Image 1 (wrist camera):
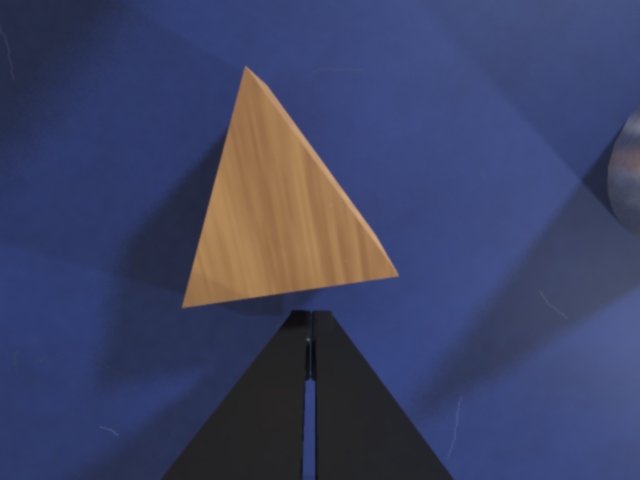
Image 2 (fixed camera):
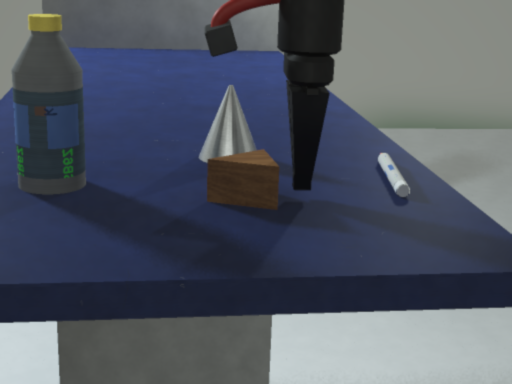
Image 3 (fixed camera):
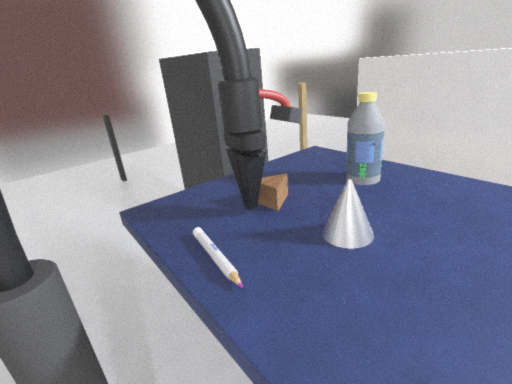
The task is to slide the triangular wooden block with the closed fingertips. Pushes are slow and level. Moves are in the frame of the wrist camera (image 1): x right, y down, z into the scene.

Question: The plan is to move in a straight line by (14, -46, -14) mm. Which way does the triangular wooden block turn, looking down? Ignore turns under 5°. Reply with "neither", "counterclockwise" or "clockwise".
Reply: counterclockwise
